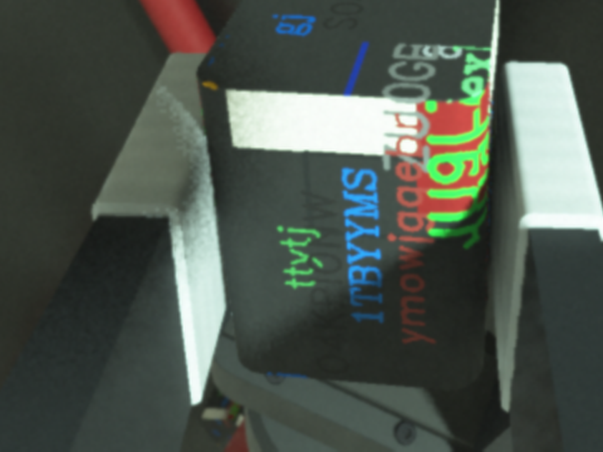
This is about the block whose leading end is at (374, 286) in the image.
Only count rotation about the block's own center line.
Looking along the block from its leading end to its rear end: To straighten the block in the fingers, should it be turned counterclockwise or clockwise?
clockwise
